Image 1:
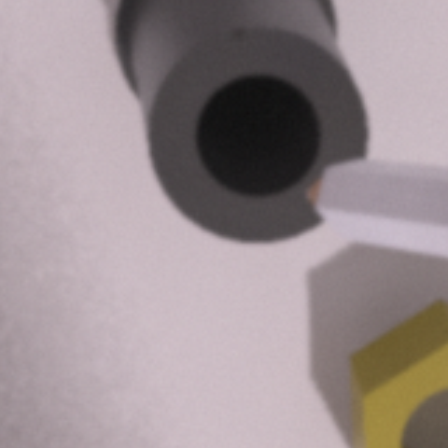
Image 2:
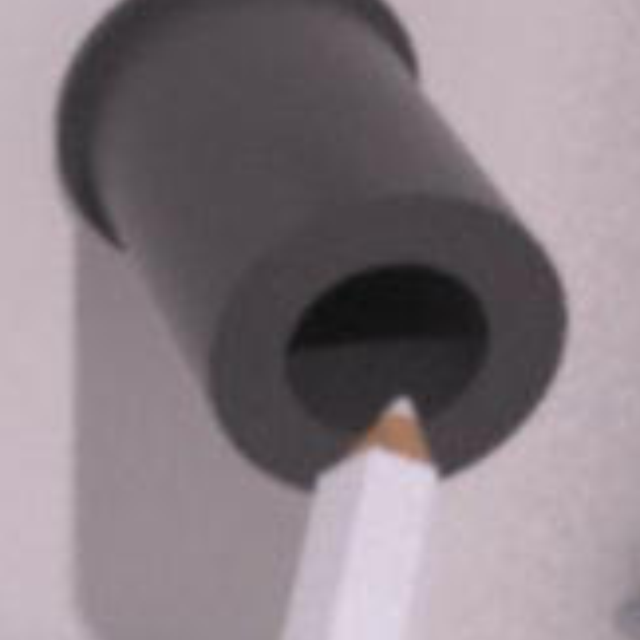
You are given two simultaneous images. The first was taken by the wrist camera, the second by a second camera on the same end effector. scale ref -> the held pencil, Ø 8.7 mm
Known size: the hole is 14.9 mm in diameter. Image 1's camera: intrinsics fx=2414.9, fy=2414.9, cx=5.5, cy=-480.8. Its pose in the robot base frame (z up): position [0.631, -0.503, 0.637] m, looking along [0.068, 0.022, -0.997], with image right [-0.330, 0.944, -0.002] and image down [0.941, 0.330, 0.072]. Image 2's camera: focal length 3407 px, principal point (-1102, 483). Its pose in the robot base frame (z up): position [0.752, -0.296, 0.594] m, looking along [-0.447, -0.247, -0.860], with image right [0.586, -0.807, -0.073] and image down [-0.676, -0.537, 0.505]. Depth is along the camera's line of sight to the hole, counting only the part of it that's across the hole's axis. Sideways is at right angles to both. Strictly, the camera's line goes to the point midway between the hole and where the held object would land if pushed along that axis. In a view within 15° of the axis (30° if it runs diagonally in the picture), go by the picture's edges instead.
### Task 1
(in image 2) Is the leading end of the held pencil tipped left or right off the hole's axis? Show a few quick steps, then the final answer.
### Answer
Leading end at (402, 404)
20 mm back along its center line: (366, 578)
If it were straight, that would be at (494, 549)
The difference has a component of 124.1 px left
At about 15.88 px/mm, that's 124.1 / 15.88 = 7.8 mm
Its tail end leans asin(7.8 / 20) = 23° that way, so its leading end points right
Answer: Right
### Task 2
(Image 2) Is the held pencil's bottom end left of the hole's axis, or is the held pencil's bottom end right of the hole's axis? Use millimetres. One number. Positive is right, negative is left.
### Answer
-1.0
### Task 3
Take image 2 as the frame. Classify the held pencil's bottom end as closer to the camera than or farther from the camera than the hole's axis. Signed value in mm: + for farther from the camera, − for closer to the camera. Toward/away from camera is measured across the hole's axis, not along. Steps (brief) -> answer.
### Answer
Image 2: leading end at (402, 404), hole at (386, 350)
Image 1: leading end at (310, 193), hole at (258, 135)
Let g be the gap along the axis, d the offset away from image 2's camera, and s the offset to the right in image 2
s ≈ -1.0 mm
In image 2 it looks 3.9 mm out along the axis: 0.55 g + 0.83 d = 3.9
In image 1 it looks 7.6 mm out along the axis: 0.33 g - 0.75 d + 0.57 s = 7.6
Solving: g = 14.1 mm, d = -4.7 mm
Answer: -4.7
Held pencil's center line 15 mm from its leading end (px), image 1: (367, 200)
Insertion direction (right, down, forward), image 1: [0.00, -0.07, 1.00]
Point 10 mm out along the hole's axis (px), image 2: (427, 414)
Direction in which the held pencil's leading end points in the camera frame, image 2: [0.42, -0.61, 0.68]
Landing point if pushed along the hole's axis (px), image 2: (345, 313)
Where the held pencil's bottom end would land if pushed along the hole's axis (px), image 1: (295, 151)
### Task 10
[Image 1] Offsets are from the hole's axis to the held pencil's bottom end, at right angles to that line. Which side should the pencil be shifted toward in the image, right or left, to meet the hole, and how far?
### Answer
Left, 3.6 mm
